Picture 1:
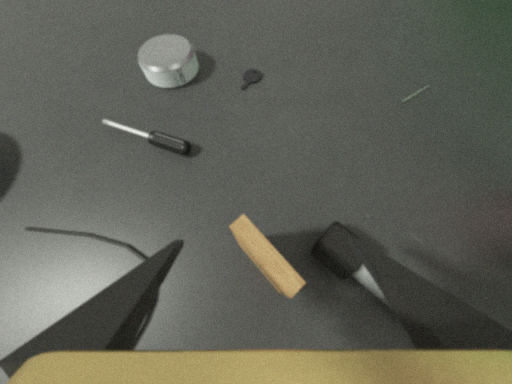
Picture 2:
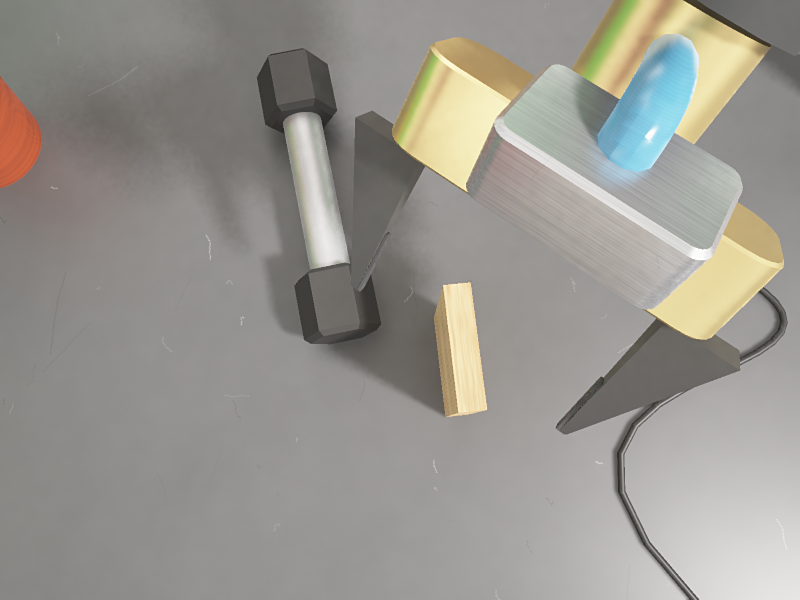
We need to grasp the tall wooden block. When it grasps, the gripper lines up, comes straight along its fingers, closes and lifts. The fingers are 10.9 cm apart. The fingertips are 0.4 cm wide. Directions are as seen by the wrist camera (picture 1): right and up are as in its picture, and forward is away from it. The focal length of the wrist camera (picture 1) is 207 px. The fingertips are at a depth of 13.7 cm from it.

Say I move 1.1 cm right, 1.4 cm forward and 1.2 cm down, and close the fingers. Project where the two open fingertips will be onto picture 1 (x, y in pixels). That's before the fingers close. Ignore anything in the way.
[205, 252] and [355, 251]

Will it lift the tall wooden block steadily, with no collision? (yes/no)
yes

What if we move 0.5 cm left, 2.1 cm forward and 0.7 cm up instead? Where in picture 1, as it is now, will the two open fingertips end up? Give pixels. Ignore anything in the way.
[187, 226] and [329, 224]

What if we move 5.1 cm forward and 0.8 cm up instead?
[203, 219] and [323, 218]

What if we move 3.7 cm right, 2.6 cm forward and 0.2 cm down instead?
[242, 236] and [381, 234]

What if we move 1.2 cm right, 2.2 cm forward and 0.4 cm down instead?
[209, 239] and [351, 238]
